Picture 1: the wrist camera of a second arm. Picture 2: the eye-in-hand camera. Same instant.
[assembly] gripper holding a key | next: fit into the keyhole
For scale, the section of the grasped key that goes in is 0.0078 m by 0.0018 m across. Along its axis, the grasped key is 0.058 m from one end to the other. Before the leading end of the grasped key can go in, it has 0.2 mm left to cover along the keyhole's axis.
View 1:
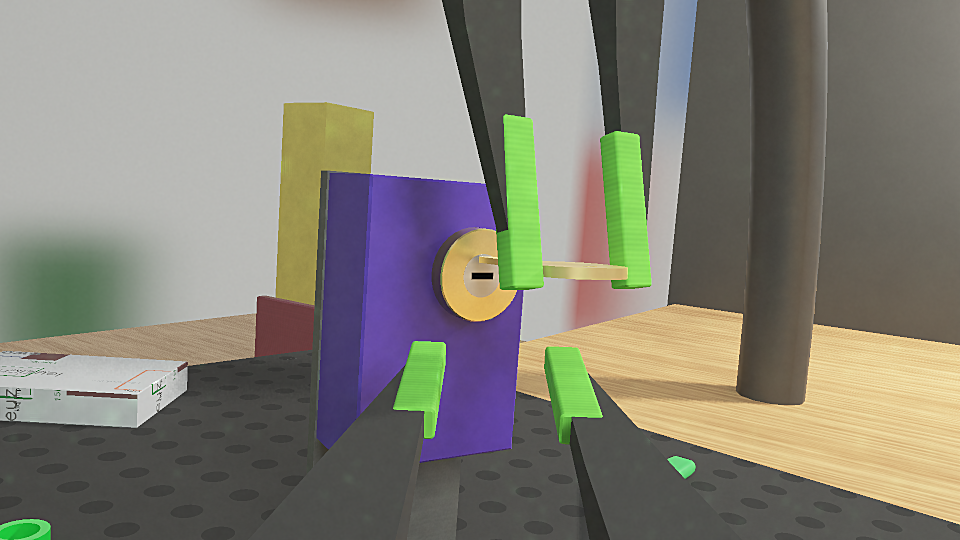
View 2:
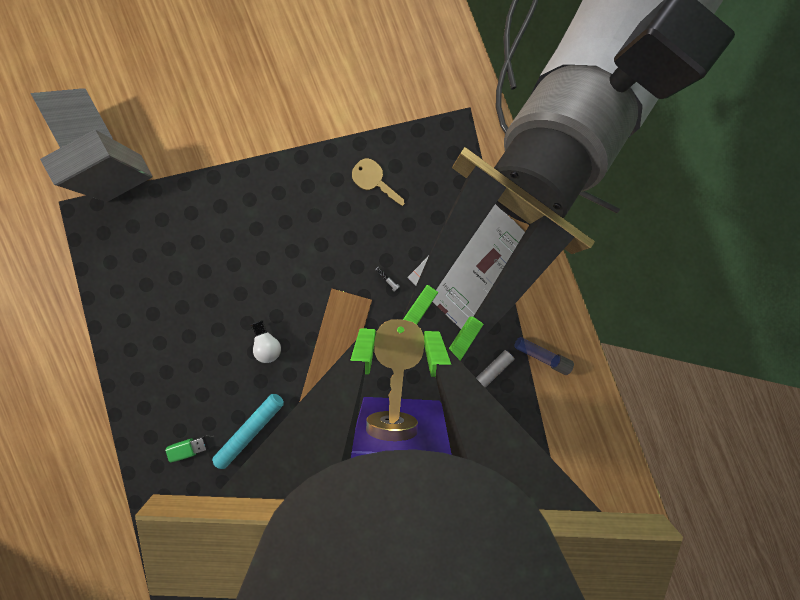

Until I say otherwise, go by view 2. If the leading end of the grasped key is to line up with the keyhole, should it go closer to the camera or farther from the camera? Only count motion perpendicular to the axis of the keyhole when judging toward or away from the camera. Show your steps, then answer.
View 2: tip at [391, 422], keyhole at [392, 419]
View 1: tip at [485, 259], keyhole at [482, 275]
Let g be the gap along the axis, d the offset away from view 2's camera, and s the offset to the right in view 2
s ≈ -0.3 mm
In view 2 it looks -1.6 mm out along the axis: 0.94 g + 0.34 d = -1.6
In view 1 it looks -5.2 mm across the axis (down is positive): 0.98 d + 0.18 s = -5.2
Solving: g = 0.2 mm, d = -5.3 mm
Answer: farther
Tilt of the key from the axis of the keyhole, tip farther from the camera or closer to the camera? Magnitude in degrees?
farther, 3°
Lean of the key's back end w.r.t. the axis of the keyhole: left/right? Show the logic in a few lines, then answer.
Tip at [391, 422]
50 mm back along its center line: [400, 334]
If it were straight, that would be at [396, 333]
The difference has a component of 4.0 px right
At about 1.79 px/mm, that's 4.0 / 1.79 = 2.2 mm
Its back end leans asin(2.2 / 50) = 3° that way, so its tip points left
Answer: right
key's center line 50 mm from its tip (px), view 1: [583, 271]
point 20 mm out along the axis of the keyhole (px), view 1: [518, 284]
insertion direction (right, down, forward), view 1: [-0.53, -0.12, 0.84]
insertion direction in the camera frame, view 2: [-0.05, 1.00, 0.00]
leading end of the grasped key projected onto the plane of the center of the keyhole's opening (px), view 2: [391, 423]
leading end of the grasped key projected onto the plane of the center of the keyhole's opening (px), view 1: [484, 259]
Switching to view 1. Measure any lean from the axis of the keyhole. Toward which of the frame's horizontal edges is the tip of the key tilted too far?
Toward the bottom edge
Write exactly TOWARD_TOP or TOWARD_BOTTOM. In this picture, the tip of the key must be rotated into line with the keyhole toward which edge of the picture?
TOWARD_TOP
